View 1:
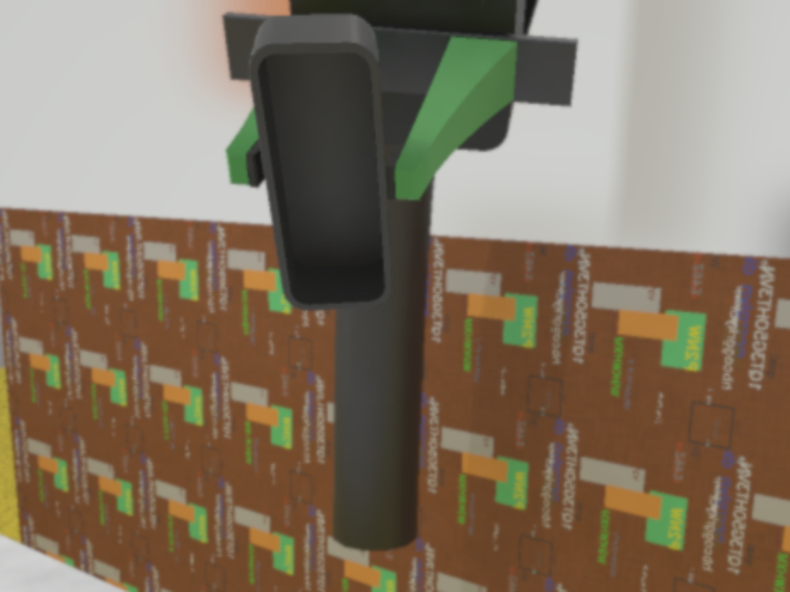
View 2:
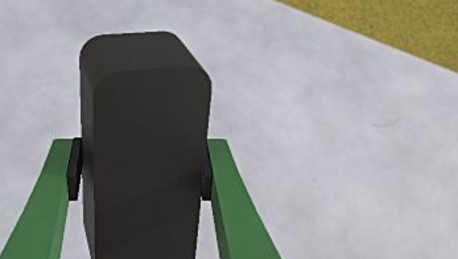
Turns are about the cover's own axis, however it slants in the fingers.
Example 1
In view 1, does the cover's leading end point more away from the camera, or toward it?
Toward
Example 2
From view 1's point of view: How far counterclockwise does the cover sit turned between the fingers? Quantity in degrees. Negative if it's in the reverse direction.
2
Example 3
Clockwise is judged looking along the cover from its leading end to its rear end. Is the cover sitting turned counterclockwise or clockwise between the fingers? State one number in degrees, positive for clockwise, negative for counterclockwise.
-2
